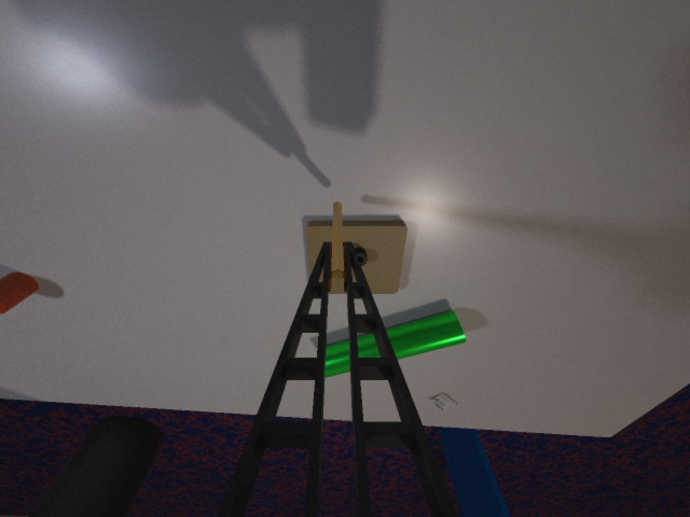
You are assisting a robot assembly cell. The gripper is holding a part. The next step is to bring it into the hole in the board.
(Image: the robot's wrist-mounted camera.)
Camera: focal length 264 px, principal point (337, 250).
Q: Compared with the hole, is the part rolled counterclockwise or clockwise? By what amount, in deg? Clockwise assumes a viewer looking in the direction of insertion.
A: Unclear from this view: probably between 22° clockwise and 15° counterclockwise. A closer look or another angle would help.
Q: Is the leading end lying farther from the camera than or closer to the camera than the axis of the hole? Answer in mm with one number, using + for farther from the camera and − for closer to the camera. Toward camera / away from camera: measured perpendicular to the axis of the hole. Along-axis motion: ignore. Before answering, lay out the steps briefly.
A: Leading end at (337, 205), hole at (359, 260)
Gap along the axis ≈ 0.2 mm
Pushed straight in, it lands at (337, 205)
Its miss has a component of 56.3 px closer to the camera
Scale that way ≈ 1.52 px/mm
Offset = 56.3 / 1.52 = 37.0 mm
Answer: -37.0
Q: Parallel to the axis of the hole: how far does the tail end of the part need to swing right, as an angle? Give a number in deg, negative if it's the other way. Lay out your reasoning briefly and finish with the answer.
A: Leading end at (337, 205)
50 mm back along its center line: (337, 256)
If it were straight, that would be at (337, 256)
The difference has a component of 0.4 px right
At about 2.64 px/mm, that's 0.4 / 2.64 = 0.2 mm
Its tail end leans asin(0.2 / 50) = 0° that way
Answer: 0
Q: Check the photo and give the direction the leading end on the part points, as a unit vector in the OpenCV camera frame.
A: [0.00, -0.54, 0.84]
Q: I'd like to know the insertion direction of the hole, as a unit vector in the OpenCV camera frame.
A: [0.00, -0.54, 0.84]
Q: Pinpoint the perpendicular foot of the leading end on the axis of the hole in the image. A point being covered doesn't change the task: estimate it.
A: (359, 260)
